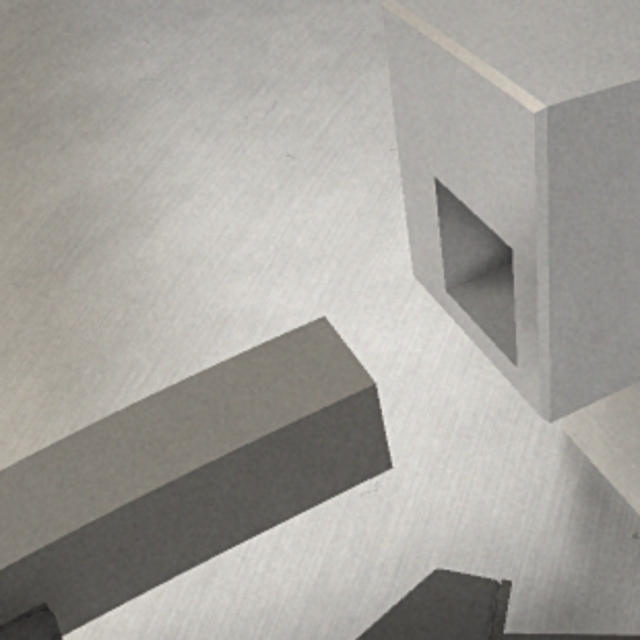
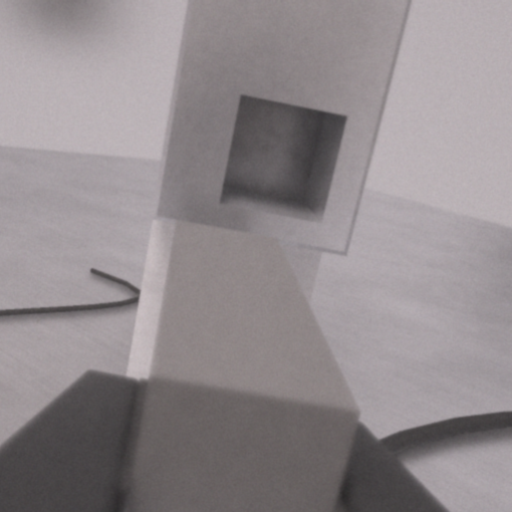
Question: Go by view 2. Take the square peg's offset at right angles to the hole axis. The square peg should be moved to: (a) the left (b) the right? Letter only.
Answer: b
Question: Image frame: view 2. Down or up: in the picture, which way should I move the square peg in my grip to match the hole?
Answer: up
